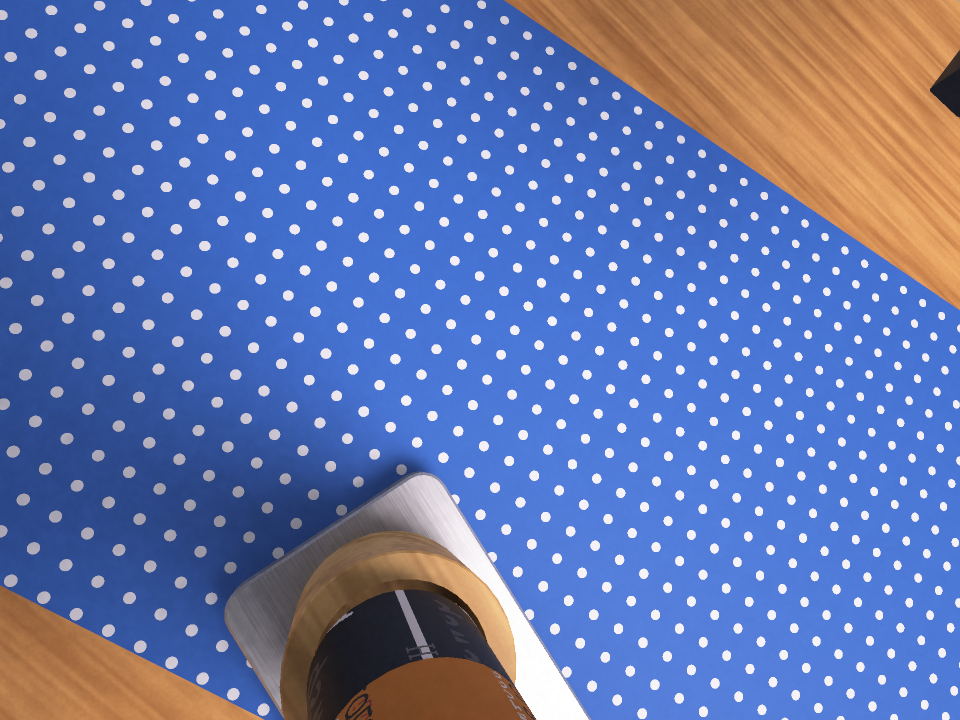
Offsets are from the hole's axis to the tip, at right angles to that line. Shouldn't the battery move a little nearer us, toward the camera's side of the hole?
No
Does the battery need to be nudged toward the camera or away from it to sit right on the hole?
Away from it
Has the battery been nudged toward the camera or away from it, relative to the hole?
Toward it
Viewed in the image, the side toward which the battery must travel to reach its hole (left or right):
Right
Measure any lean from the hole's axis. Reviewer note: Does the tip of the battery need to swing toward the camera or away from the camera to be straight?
The tip needs to swing 11° away from the camera.
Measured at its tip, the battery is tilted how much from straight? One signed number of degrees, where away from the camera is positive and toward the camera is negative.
-11°
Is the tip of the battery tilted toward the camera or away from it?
toward
